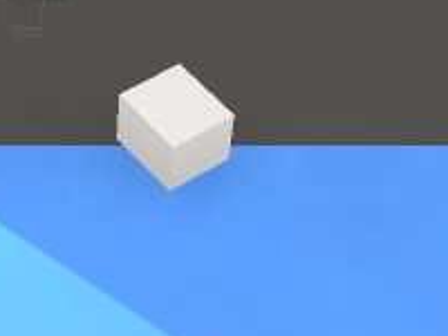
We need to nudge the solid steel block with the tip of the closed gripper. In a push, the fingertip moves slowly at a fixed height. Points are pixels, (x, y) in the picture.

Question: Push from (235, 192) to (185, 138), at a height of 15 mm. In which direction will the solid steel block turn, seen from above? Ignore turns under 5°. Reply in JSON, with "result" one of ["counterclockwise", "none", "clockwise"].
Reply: {"result": "none"}
